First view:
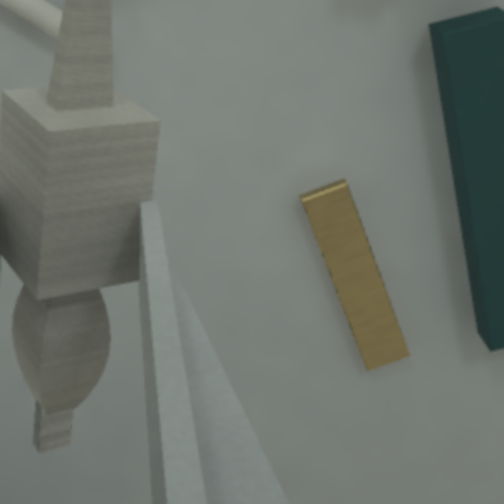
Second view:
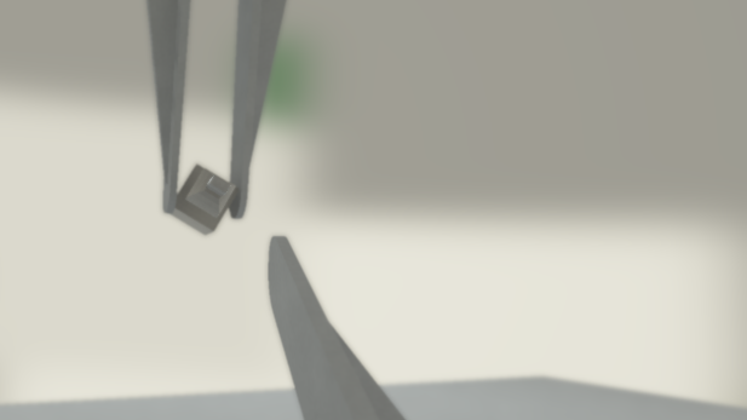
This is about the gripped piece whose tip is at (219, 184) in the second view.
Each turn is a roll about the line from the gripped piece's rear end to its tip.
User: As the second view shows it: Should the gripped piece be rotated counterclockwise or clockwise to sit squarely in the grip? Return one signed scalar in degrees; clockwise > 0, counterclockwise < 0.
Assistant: -27
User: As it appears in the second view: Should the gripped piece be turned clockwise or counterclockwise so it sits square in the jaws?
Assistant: Counterclockwise
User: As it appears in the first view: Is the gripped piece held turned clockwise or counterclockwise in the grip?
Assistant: Counterclockwise
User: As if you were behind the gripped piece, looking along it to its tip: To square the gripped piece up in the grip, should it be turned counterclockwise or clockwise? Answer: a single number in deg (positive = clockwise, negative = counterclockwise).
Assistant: 27
